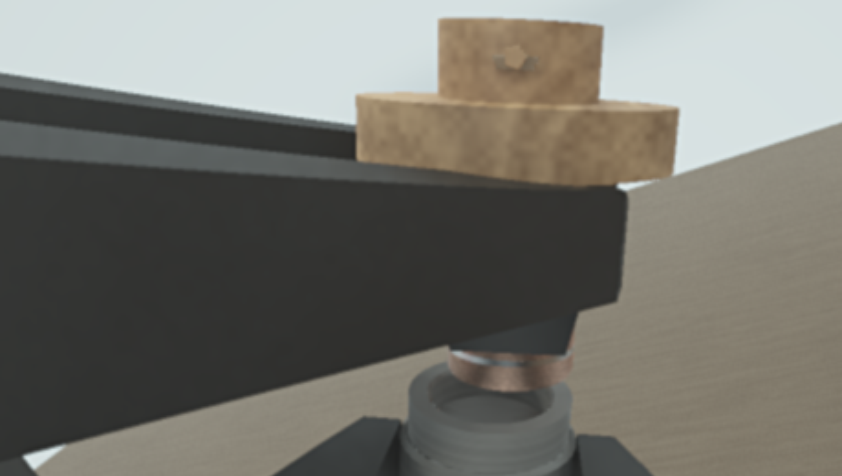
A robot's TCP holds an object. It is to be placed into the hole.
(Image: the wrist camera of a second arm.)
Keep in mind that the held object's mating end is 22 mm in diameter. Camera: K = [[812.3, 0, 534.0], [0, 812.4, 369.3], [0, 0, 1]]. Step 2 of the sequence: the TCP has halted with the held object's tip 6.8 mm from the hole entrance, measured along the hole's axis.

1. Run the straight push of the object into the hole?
Not yet. Swing the object's tail end 5° to the near side, pivoting on its tip. Move the object 3.2 mm left and 3.6 mm to the far side. Then slide it straight in.
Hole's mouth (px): (491, 392)
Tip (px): (510, 368)
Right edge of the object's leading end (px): (569, 370)
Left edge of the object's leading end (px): (451, 366)
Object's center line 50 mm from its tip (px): (519, 66)
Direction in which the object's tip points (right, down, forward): [-0.04, 0.94, 0.35]
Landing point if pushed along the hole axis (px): (508, 402)
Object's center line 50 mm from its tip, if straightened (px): (530, 68)
